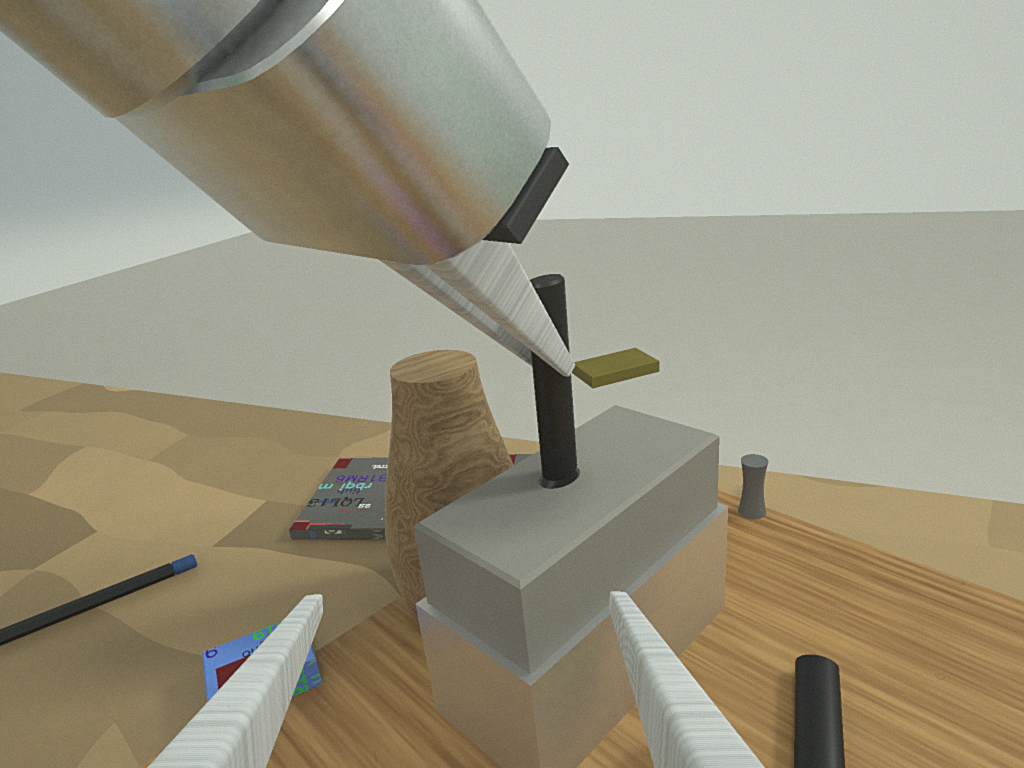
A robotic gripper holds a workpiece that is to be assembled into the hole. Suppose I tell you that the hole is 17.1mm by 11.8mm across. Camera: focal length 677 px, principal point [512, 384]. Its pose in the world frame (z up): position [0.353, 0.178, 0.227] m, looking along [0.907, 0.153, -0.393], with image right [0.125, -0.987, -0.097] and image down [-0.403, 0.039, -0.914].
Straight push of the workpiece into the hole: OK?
Yes. It's lined up and straight, so guide it straight in.
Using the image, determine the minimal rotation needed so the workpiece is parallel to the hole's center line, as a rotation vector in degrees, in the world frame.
[0, 0, 0]
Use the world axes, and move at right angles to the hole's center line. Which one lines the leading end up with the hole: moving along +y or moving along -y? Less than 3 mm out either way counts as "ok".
ok
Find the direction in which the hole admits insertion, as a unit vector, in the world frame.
[0.00, 0.00, -1.00]
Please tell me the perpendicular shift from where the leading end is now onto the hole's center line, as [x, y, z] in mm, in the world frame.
[-0.3, 0.3, 0.0]
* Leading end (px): [559, 472]
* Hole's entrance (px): [559, 476]
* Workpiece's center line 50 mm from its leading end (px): [550, 349]
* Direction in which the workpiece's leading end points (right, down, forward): [0.10, 0.91, 0.39]
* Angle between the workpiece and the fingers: 39 degrees
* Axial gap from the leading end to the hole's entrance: 1.9 mm
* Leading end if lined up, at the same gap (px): [559, 472]
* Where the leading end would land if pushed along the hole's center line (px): [560, 476]
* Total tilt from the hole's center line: 0 degrees
